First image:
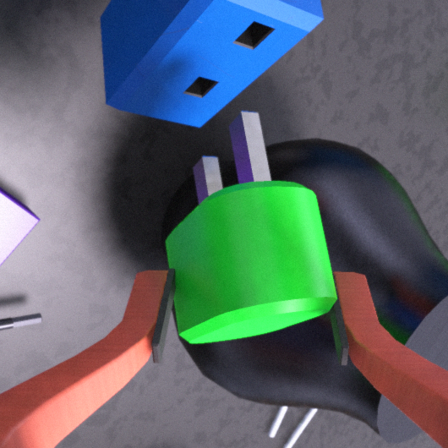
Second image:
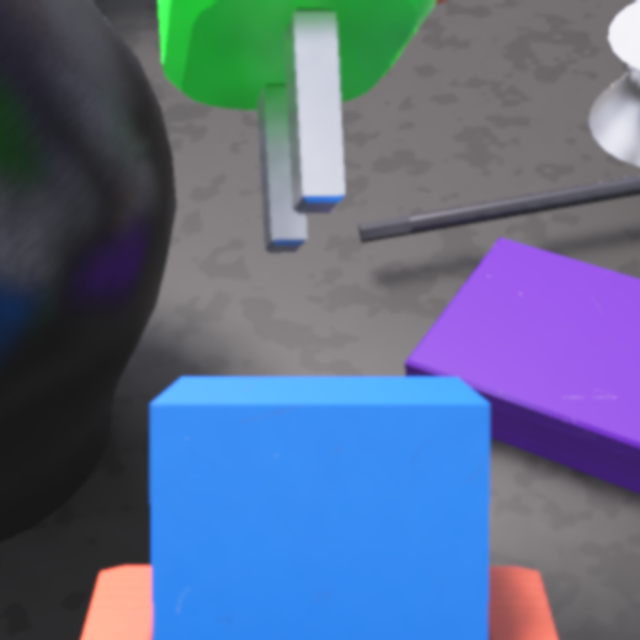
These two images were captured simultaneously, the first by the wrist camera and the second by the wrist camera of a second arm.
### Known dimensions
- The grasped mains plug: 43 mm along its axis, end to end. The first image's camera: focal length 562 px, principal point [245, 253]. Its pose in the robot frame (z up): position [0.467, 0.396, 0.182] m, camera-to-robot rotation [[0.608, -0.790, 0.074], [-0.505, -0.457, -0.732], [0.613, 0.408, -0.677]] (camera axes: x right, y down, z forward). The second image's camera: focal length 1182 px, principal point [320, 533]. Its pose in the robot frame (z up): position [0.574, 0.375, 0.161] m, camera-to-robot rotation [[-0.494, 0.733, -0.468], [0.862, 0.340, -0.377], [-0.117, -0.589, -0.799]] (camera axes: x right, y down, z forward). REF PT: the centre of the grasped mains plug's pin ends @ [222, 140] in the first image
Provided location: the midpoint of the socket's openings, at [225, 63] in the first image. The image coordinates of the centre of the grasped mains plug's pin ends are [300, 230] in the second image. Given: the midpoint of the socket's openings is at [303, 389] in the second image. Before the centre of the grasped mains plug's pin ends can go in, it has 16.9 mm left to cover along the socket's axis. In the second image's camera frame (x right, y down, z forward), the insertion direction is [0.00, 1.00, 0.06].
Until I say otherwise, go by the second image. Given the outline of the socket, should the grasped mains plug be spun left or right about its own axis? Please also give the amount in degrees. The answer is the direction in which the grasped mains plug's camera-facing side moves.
Left, 9.9 deg

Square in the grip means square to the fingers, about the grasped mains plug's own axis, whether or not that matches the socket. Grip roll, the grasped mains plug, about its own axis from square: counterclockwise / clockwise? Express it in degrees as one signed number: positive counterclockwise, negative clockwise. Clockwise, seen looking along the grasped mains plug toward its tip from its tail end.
-26.4

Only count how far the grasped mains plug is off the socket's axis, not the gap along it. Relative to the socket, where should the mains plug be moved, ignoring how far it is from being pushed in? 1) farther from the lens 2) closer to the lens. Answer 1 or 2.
2

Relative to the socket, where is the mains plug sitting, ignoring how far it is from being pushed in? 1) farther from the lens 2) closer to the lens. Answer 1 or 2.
1

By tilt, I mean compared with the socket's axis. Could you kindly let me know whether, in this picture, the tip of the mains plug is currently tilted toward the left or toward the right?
The tip is tilted toward the right.

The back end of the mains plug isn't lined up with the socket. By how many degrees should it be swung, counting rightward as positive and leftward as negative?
+3.0°

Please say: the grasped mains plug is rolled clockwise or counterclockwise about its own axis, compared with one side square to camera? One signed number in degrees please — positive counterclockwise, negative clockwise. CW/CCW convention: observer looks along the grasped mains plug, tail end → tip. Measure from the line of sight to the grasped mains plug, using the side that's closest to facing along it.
9.5

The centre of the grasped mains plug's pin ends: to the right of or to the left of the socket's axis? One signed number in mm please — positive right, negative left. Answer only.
-0.3

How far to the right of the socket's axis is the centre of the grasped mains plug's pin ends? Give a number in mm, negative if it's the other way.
-0.3

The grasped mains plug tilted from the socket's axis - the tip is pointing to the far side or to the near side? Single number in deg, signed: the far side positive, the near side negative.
0.3

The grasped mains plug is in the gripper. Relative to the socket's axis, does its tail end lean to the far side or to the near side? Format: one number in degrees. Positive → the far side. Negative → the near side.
-0.3
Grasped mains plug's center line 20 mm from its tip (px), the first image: [236, 223]
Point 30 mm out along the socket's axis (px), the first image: [241, 184]
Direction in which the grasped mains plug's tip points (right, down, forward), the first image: [-0.17, -0.96, 0.23]
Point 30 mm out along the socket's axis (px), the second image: [303, 87]
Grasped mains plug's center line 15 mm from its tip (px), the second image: [293, 84]
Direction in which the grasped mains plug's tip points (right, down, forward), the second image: [0.05, 1.00, 0.07]
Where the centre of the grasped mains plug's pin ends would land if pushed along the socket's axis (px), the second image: [300, 392]
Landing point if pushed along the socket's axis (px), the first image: [214, 75]

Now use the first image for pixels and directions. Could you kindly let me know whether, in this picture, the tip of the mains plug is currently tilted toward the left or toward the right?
The tip is tilted toward the left.

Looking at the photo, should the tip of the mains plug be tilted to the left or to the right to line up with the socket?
To the right.
